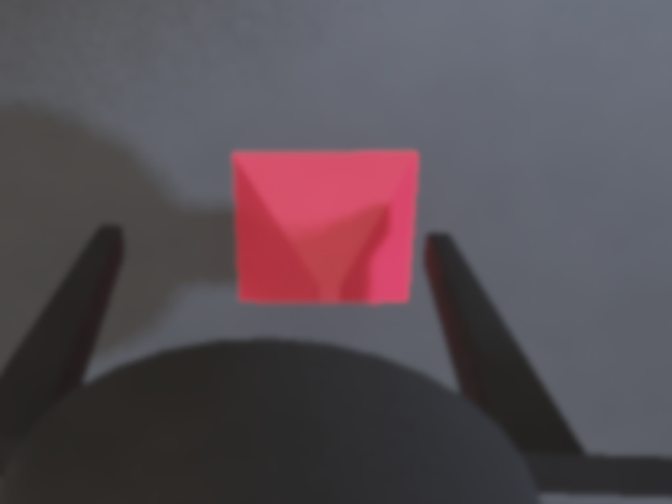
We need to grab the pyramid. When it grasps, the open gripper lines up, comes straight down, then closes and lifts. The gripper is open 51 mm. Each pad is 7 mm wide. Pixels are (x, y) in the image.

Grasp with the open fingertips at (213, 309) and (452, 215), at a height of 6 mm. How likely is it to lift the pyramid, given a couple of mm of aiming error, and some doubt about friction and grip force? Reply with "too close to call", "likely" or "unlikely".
unlikely
